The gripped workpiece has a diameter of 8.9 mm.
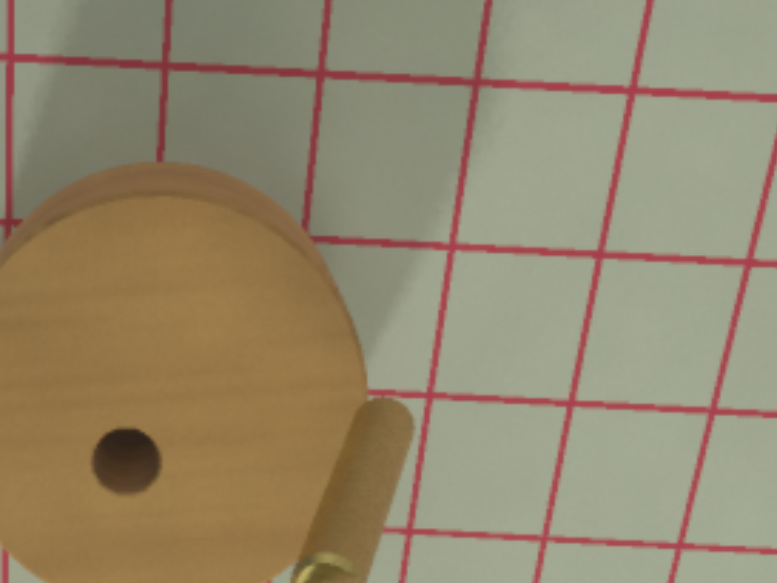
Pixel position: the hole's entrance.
(126, 461)

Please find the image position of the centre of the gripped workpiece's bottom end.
(384, 424)

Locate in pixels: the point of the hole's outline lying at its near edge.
(119, 428)

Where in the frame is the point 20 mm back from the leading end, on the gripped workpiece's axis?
(362, 486)

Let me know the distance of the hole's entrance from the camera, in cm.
24.0 cm

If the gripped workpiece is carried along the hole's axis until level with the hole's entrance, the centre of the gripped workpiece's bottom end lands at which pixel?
(377, 409)

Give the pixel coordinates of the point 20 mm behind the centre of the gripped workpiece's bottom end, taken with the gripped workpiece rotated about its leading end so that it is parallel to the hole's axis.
(401, 466)

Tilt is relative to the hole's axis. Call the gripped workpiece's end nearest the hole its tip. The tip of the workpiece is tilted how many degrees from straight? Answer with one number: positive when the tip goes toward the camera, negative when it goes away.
+6°

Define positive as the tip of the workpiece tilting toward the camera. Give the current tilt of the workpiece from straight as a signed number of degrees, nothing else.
6

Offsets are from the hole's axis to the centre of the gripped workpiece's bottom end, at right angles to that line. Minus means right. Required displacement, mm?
38.1 mm

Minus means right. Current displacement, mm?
-38.1 mm

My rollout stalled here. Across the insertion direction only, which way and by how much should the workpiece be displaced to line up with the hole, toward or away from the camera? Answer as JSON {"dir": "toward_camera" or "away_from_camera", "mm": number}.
{"dir": "away_from_camera", "mm": 1.1}

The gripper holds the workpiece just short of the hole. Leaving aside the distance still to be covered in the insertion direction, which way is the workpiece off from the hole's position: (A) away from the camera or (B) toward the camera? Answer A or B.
B

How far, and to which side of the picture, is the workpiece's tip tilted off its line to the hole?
16° to the right
